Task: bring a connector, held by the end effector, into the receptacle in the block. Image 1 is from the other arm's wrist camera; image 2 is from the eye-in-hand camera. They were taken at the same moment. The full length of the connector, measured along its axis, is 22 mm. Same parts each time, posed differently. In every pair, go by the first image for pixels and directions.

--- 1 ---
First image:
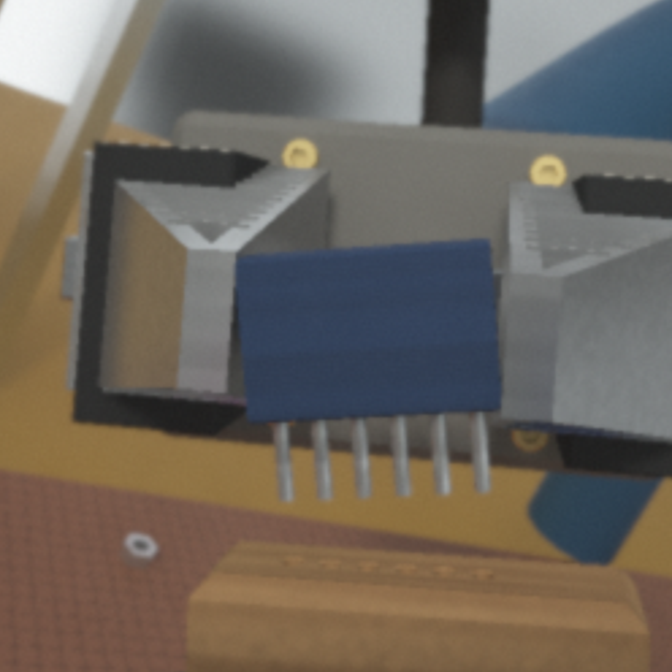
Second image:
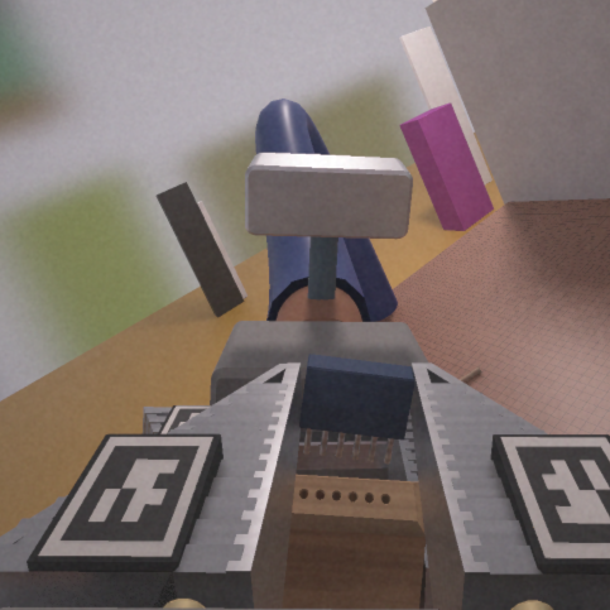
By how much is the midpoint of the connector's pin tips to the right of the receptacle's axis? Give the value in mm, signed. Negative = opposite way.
0

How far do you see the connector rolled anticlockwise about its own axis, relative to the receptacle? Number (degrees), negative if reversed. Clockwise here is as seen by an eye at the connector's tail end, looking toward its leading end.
1.5

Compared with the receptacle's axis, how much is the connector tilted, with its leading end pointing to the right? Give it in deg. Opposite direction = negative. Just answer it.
6.0

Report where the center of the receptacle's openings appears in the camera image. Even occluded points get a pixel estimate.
(386, 567)

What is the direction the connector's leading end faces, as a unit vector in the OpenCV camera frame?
[0.08, 1.00, 0.05]

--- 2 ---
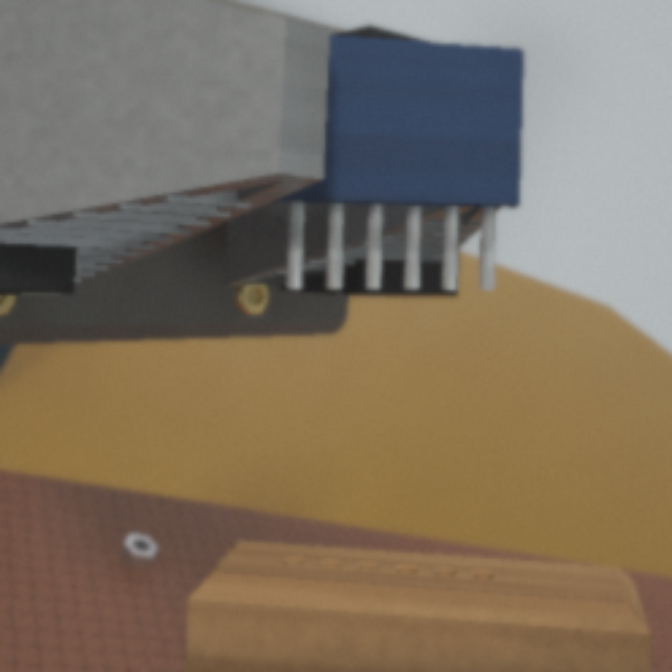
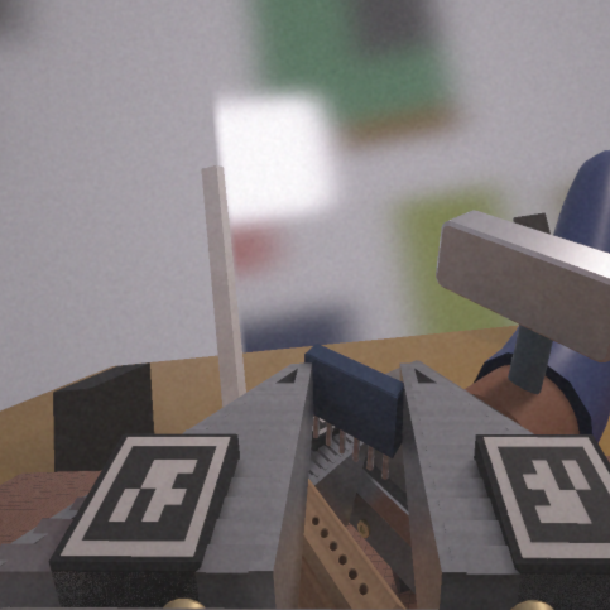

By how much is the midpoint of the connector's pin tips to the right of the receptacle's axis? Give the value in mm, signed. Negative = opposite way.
0

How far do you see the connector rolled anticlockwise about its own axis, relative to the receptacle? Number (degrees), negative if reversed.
19.1

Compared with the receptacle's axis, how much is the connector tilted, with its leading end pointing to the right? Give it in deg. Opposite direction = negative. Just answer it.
0.0

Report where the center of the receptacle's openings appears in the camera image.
(386, 567)

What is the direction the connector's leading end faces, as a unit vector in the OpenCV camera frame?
[-0.03, 1.00, 0.00]

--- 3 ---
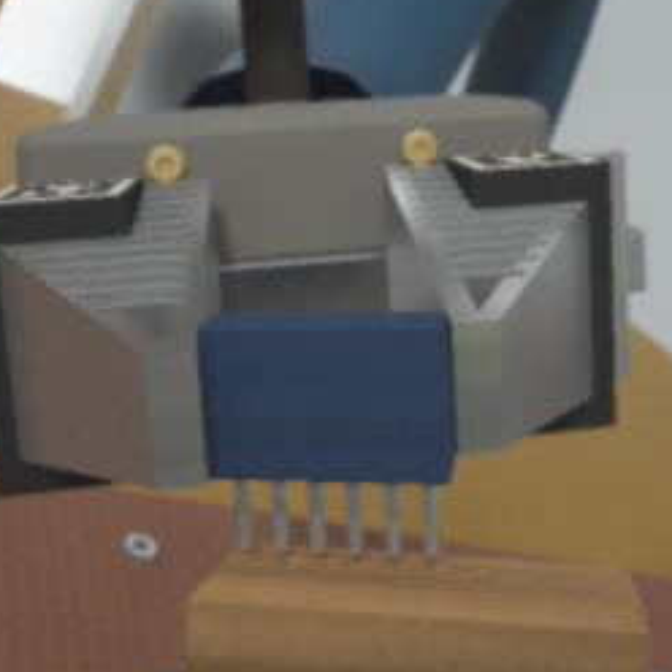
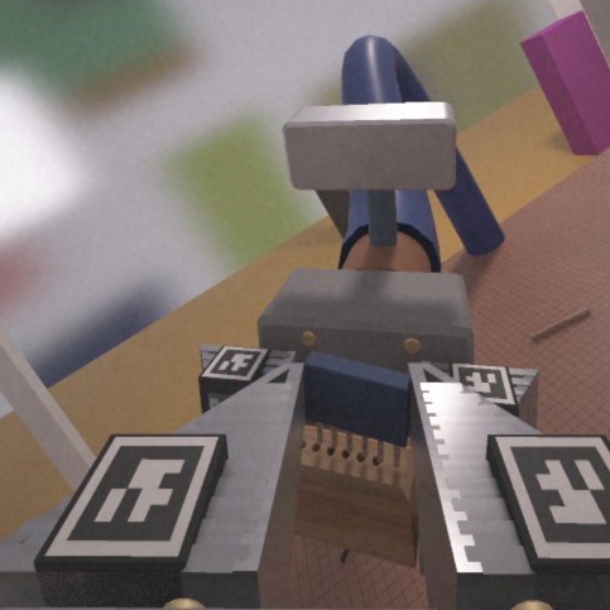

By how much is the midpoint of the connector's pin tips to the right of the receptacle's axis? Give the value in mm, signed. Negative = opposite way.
-5

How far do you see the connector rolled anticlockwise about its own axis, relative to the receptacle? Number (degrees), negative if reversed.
-3.0

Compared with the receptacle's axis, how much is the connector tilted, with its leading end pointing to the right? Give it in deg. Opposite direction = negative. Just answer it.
4.8

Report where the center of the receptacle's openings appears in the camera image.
(386, 567)

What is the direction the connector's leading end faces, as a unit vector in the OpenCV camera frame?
[0.05, 0.99, 0.14]

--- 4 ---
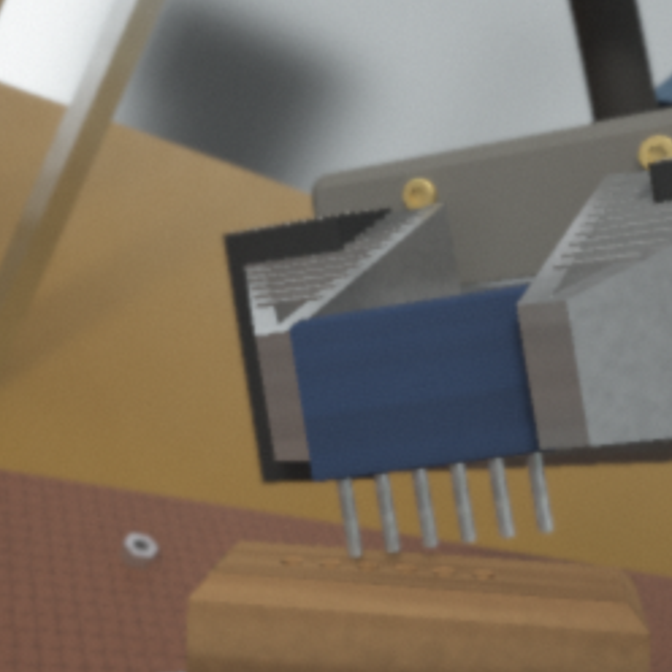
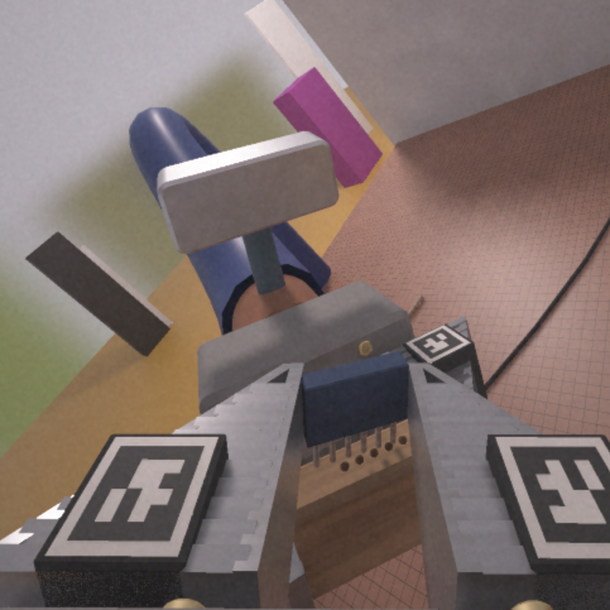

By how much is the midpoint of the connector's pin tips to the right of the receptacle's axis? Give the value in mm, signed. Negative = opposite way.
6

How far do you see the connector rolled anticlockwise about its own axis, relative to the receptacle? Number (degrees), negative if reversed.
0.9

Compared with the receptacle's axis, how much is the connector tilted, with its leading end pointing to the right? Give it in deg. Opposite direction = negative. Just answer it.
10.8

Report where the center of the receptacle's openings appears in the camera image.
(386, 567)

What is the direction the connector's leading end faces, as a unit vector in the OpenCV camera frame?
[0.16, 0.99, -0.01]

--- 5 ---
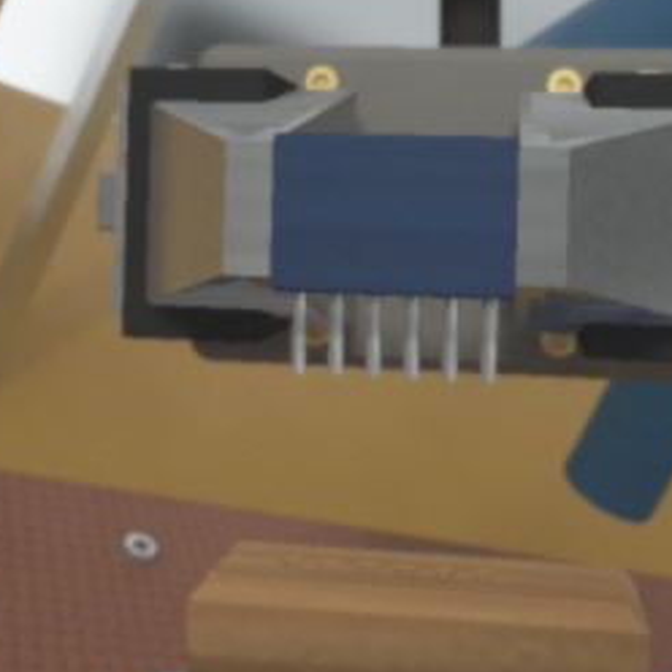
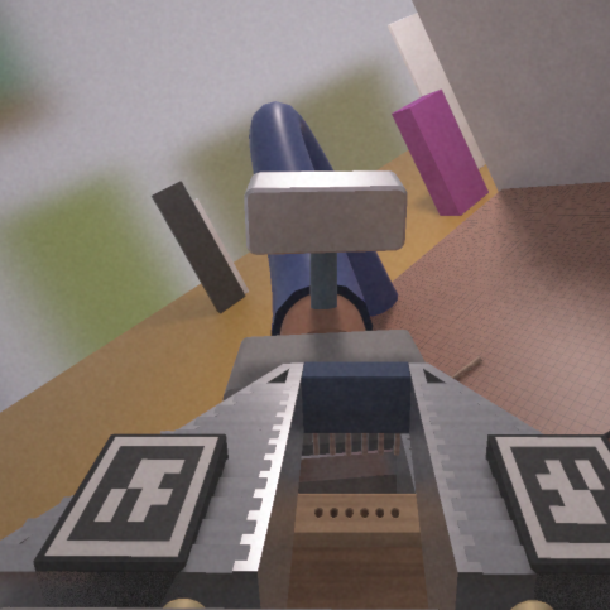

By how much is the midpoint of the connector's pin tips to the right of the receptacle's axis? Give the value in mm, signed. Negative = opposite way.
0

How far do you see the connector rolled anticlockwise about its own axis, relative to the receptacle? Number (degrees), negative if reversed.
0.0

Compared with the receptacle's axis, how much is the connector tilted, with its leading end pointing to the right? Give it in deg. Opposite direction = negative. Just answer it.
0.0

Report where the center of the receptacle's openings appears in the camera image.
(386, 567)

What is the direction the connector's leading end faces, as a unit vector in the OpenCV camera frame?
[-0.03, 1.00, 0.00]

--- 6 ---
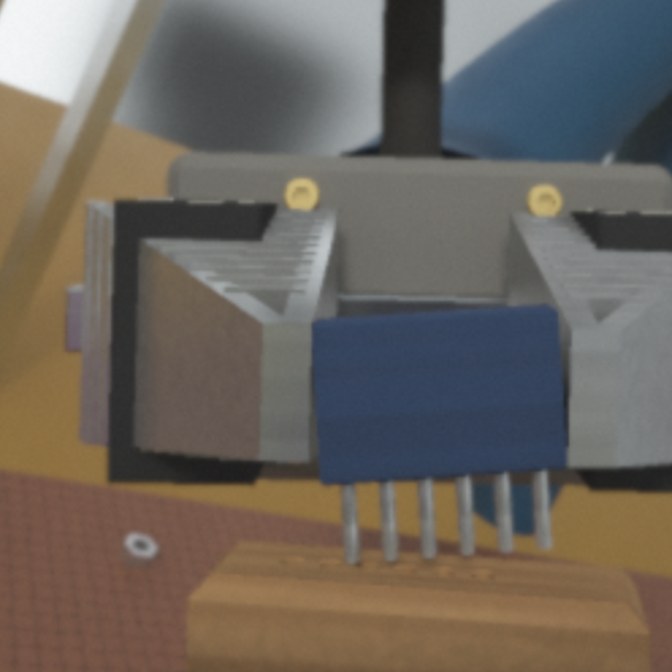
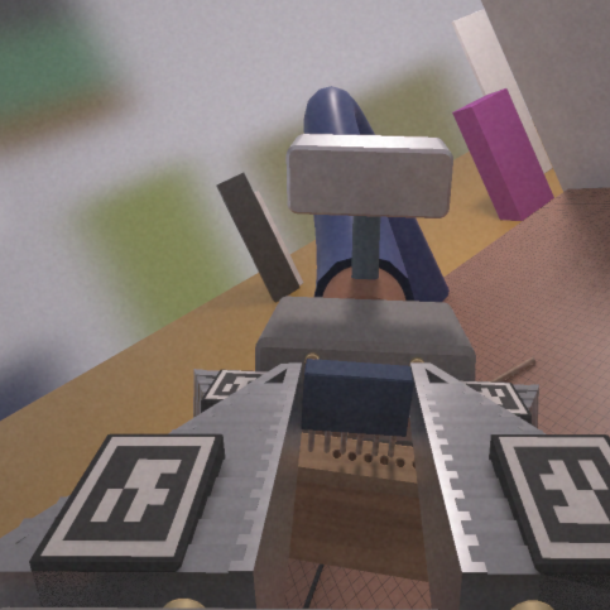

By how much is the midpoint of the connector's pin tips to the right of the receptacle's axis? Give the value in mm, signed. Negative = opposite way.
6

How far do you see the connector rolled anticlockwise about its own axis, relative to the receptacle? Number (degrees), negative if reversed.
8.0

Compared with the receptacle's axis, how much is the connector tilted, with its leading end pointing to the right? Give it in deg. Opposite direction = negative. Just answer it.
5.1

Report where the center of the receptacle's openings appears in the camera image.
(386, 567)

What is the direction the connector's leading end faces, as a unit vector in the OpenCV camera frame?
[0.06, 1.00, -0.01]
